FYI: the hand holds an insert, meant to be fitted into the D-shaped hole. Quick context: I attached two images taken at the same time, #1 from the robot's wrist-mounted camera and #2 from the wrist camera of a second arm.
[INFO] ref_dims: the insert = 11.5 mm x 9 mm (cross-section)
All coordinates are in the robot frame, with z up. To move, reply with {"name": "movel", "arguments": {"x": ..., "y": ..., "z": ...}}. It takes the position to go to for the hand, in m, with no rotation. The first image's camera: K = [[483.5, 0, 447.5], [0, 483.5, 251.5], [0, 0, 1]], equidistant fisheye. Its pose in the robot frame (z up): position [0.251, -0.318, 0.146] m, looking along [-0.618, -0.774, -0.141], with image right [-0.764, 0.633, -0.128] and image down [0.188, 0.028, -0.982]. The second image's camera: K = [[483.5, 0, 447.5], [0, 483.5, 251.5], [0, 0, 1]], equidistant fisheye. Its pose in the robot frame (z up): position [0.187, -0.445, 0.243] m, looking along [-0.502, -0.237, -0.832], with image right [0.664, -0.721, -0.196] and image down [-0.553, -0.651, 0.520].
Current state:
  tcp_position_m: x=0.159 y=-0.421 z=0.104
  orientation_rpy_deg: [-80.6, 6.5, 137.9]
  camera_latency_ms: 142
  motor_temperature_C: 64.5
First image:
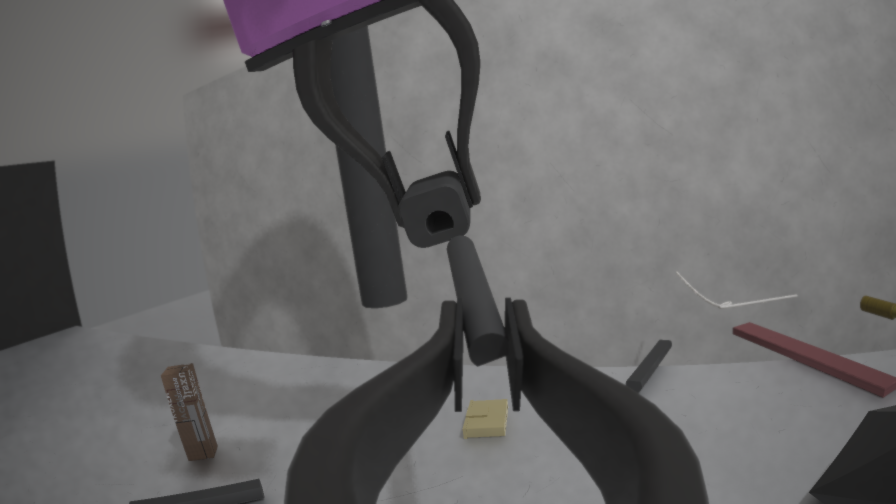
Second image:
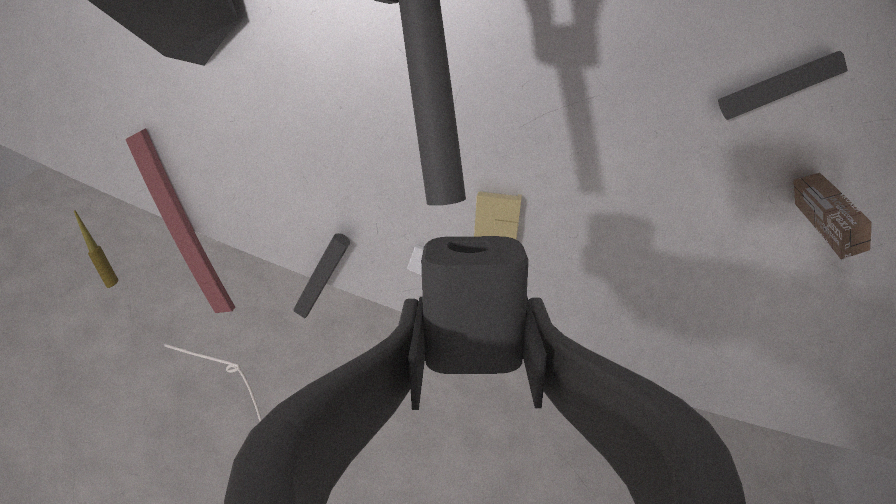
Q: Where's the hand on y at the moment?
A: -0.421 m
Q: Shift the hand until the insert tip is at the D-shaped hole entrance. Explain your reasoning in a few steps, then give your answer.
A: Now at x=0.159 y=-0.421 z=0.104
Move by x=0.000 y=-0.012 z=0.010
x: 0.159 + 0.000 = 0.159
y: -0.421 - 0.012 = -0.433
z: 0.104 + 0.010 = 0.114
Answer: {"name": "movel", "arguments": {"x": 0.159, "y": -0.433, "z": 0.114}}
